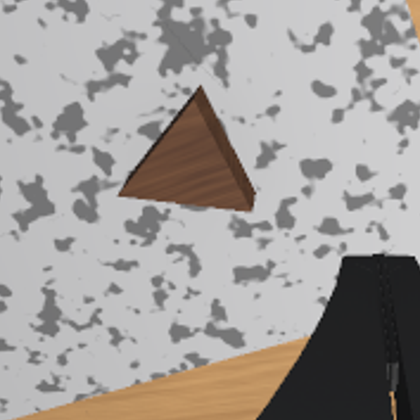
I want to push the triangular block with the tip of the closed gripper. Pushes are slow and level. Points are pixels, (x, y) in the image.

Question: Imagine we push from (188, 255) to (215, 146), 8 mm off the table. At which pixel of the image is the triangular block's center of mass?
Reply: (191, 161)

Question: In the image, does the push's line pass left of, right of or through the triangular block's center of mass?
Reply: Right of it

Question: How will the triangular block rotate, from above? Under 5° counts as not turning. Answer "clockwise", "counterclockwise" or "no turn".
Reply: counterclockwise
